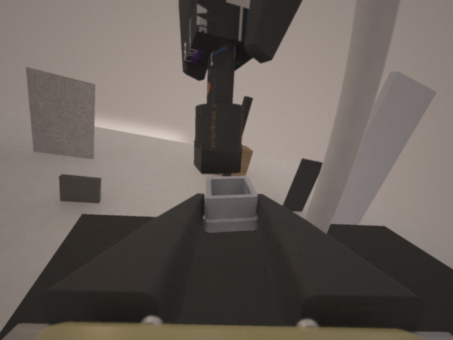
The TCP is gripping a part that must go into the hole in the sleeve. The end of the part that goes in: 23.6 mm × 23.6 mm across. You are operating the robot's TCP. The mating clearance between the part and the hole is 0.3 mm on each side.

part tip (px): (215, 169)
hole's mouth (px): (229, 185)
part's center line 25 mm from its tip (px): (217, 128)
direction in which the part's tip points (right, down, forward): [-0.05, 0.97, 0.22]
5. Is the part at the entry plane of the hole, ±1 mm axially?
no
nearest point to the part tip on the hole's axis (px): (229, 168)
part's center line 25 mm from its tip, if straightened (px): (215, 129)
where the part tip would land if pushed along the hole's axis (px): (215, 187)
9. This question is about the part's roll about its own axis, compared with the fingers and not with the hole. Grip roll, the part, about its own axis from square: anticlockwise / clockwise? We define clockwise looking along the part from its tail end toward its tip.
clockwise
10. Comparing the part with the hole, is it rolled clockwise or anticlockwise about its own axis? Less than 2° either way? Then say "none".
anticlockwise
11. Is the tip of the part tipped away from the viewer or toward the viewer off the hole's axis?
toward
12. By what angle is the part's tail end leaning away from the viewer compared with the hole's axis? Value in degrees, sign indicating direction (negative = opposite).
9
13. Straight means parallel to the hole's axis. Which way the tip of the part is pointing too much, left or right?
It points too much to the left.
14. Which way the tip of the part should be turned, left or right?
It should be turned to the right.
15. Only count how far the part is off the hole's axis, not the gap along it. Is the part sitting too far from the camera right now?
No
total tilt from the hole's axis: 9°
